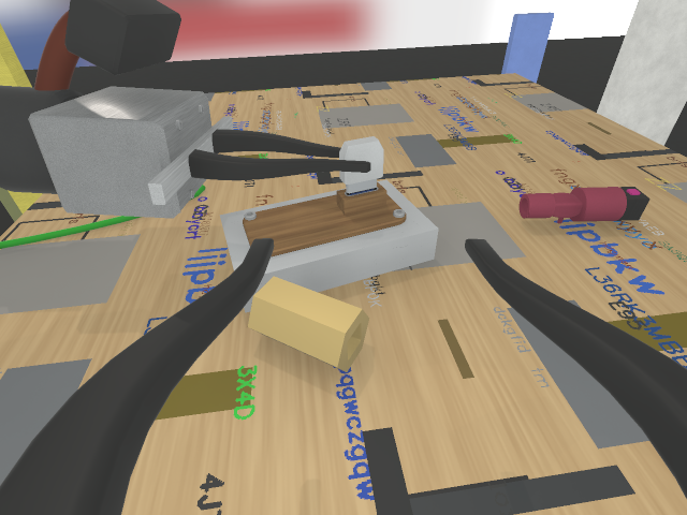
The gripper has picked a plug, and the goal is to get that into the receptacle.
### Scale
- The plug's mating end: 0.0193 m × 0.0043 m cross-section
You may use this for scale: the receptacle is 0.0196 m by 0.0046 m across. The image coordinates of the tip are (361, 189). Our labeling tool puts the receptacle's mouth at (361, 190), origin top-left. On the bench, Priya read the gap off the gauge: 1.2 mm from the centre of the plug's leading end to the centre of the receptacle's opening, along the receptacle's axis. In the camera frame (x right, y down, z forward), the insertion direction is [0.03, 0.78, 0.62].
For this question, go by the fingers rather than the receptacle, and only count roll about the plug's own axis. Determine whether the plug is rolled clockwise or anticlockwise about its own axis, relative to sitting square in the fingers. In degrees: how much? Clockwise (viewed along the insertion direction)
22 degrees anticlockwise
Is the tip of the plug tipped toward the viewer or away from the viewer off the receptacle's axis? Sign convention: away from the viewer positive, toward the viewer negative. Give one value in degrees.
0
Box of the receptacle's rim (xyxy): [346, 186, 376, 195]
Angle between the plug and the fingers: 86 degrees
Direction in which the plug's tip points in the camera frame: [0.03, 0.78, 0.62]
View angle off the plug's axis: 62 degrees
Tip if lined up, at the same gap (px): (361, 189)
